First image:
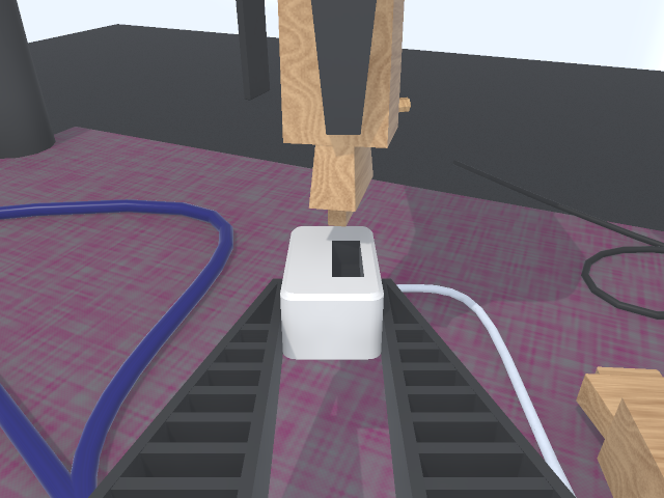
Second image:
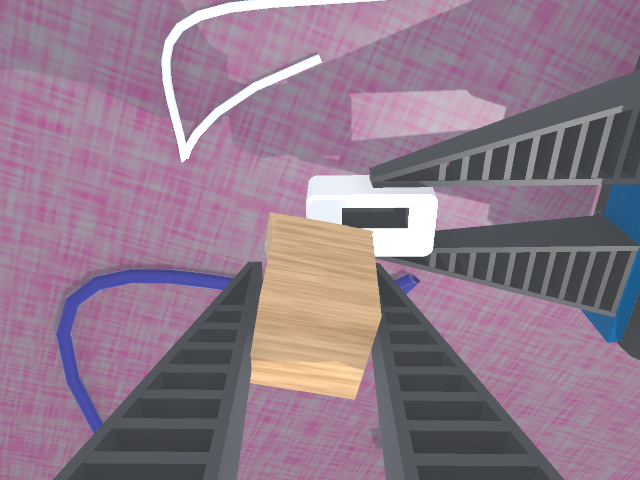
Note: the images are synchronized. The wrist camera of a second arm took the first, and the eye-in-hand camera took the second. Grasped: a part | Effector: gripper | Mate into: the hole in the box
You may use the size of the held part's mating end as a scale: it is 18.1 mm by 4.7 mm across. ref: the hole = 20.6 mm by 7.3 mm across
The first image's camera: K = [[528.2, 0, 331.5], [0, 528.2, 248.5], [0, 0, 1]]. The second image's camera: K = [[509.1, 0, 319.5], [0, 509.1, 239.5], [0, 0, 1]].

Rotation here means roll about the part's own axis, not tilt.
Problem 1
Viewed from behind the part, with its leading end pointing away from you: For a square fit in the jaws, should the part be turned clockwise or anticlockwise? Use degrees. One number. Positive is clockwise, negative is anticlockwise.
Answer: -9.8
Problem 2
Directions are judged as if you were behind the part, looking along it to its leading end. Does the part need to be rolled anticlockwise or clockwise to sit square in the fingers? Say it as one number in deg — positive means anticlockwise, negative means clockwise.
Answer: +9.8
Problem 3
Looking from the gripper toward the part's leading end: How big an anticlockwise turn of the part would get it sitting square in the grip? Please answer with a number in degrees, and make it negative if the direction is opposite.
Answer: +9.8
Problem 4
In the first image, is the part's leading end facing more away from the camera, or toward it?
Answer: Away
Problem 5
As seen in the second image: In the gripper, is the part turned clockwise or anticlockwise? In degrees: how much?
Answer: Clockwise, 9.8°
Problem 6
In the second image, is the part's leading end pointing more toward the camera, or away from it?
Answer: Away
